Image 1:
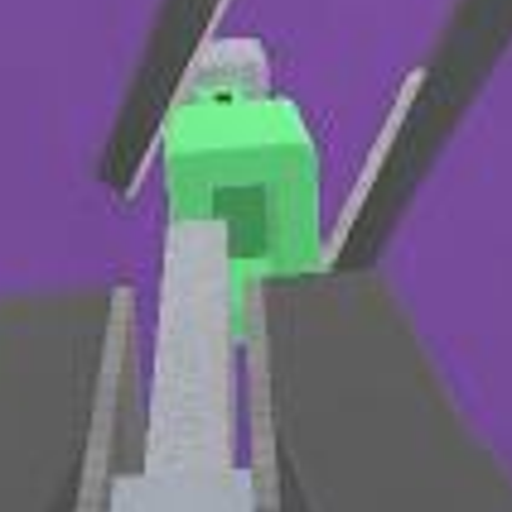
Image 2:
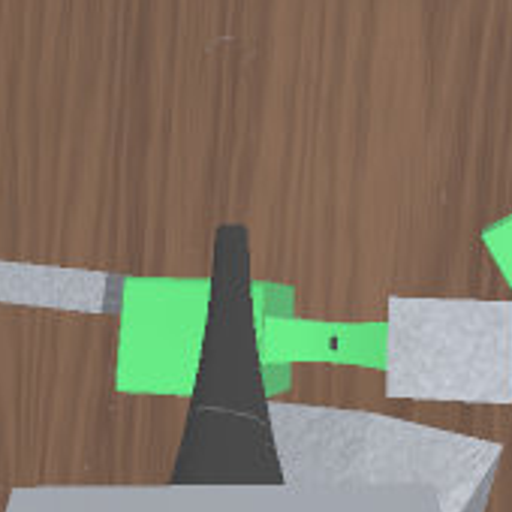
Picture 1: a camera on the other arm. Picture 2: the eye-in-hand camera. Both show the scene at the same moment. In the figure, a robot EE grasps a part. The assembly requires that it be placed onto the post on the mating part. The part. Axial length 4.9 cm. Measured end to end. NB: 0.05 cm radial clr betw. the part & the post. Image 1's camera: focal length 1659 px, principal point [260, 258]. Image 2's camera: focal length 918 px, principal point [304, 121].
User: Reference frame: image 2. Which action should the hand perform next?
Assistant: Tilt the part's rear end 3.9° down in the image, pivoting on its leading end. Move the part 5 mm up in the image and 1 mm away from the camera. Then guide it straight on.
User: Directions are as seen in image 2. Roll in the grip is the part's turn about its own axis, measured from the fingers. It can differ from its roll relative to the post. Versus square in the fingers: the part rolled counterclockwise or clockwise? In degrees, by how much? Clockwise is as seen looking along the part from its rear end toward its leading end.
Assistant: clockwise, 30.1°
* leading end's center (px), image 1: [248, 248]
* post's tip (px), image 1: [201, 279]
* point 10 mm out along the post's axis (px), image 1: [202, 246]
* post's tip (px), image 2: [120, 294]
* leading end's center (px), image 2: [146, 332]
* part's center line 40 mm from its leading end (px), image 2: [441, 346]
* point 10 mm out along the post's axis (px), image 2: [188, 302]
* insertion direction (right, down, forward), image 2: [-0.98, -0.07, 0.19]
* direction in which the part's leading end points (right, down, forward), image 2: [-0.98, 0.00, 0.18]
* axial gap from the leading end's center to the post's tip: 5 mm
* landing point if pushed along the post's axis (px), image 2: [112, 328]
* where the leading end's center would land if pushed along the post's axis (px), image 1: [249, 264]
